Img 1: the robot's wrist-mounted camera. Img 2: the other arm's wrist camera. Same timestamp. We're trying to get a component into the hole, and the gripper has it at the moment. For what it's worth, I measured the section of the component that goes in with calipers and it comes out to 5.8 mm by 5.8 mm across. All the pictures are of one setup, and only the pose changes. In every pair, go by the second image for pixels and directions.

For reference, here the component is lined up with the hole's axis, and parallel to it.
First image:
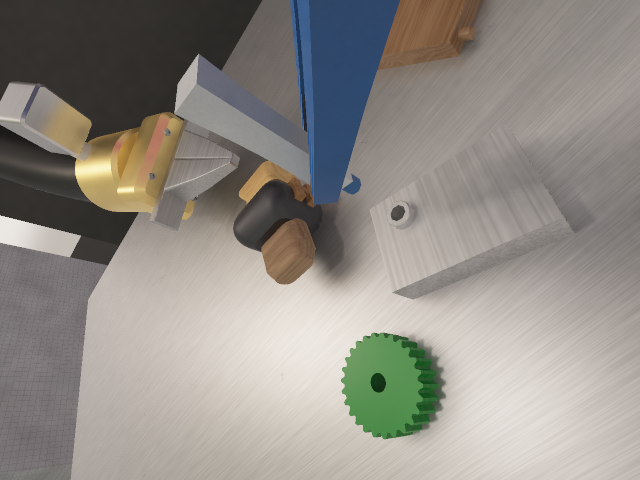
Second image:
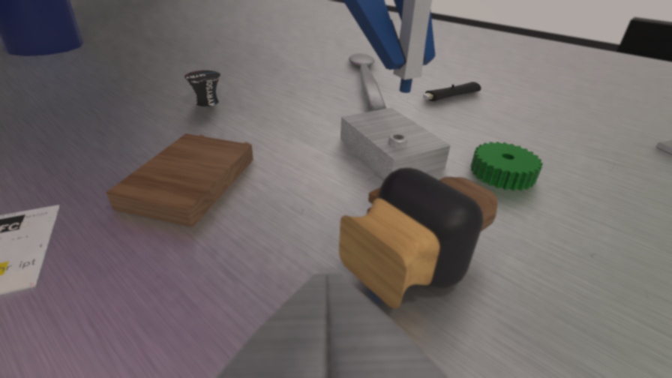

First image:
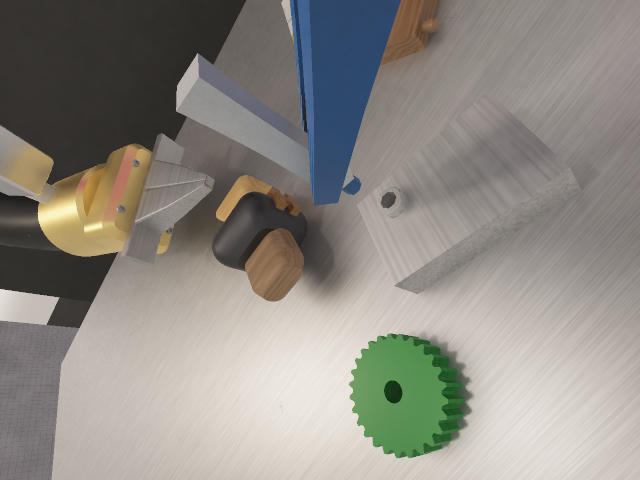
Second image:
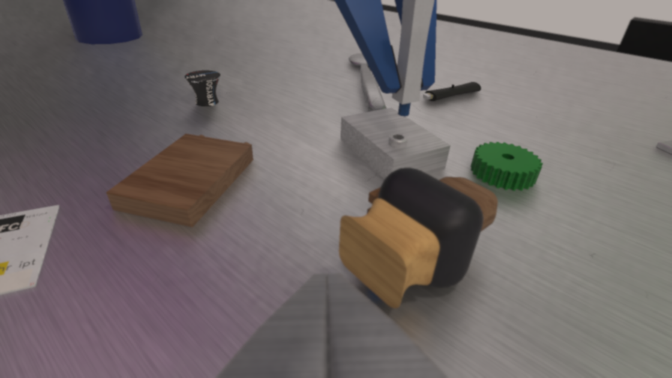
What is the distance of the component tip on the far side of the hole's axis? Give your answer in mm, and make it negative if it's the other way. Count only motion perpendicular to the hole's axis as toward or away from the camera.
-3.2
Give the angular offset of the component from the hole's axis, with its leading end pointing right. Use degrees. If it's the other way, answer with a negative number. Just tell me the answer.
+1

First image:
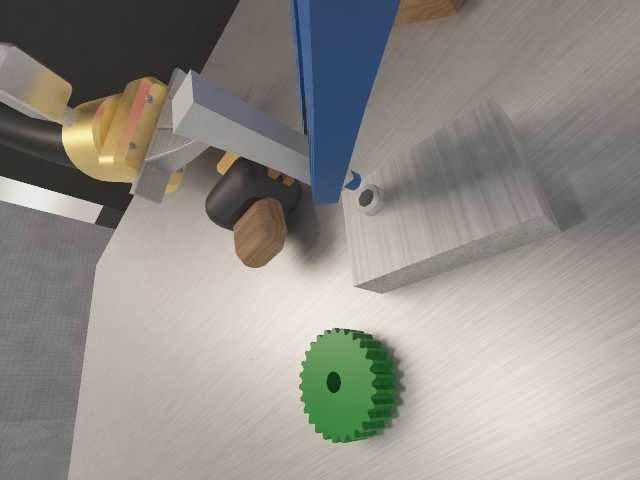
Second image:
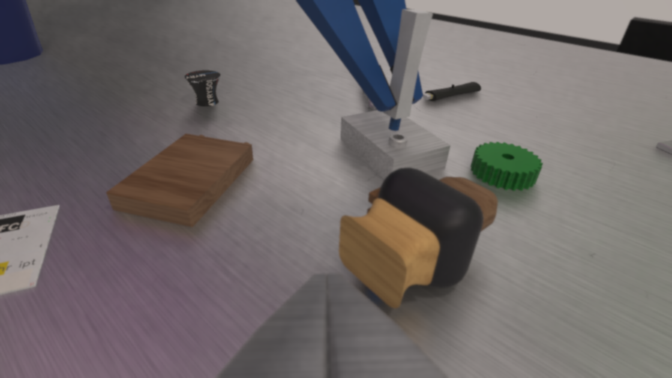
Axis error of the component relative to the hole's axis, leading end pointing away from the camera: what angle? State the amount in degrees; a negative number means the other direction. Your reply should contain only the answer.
-3
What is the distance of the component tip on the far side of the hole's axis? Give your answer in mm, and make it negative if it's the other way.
-2.2
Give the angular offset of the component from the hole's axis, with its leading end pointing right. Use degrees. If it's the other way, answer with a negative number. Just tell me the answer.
-4

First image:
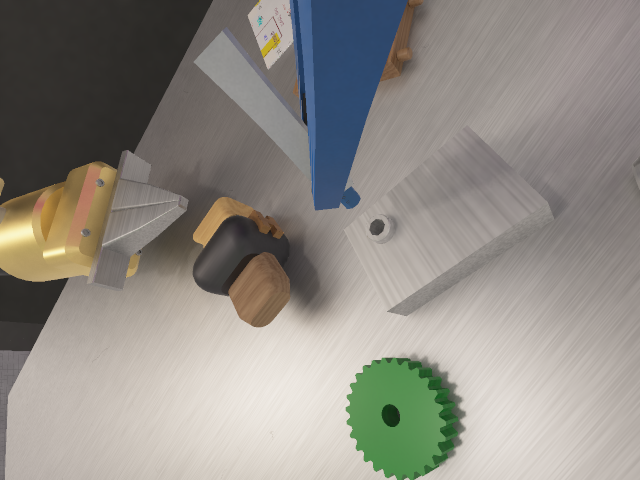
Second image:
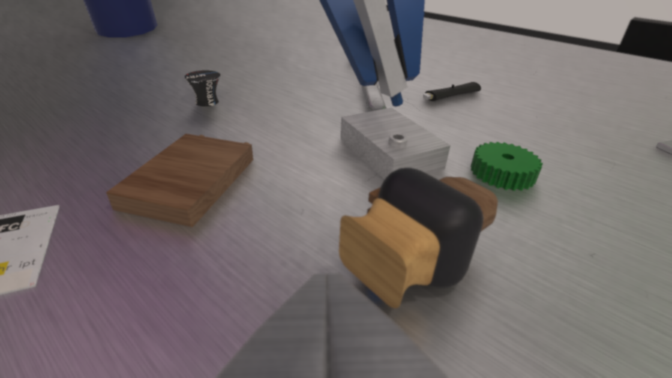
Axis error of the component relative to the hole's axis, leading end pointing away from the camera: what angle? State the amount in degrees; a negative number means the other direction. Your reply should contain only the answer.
+8
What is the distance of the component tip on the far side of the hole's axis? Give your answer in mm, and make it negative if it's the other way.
+1.5
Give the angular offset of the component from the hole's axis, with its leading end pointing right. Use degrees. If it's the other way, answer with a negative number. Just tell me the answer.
+20

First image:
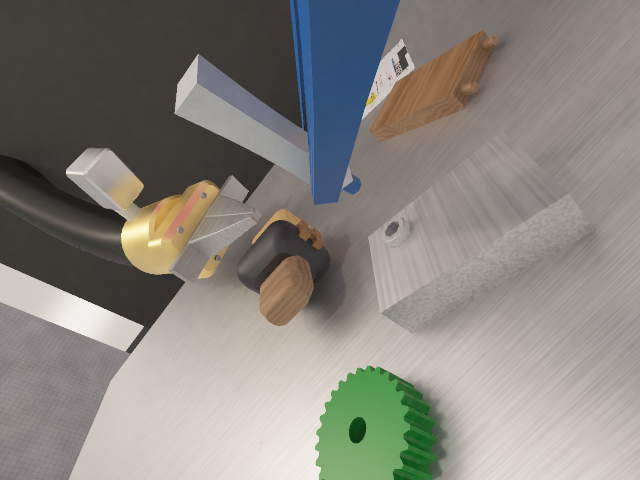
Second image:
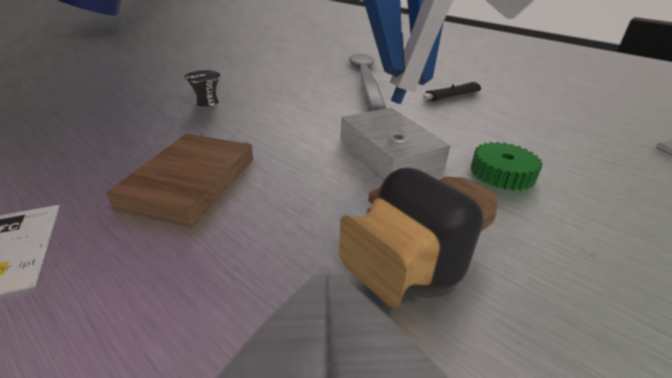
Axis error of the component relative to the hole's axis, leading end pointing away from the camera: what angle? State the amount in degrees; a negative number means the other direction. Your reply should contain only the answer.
-13
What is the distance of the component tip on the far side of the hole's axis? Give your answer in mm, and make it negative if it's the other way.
-0.8
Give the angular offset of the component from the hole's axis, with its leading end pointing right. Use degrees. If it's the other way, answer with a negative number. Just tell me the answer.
-15
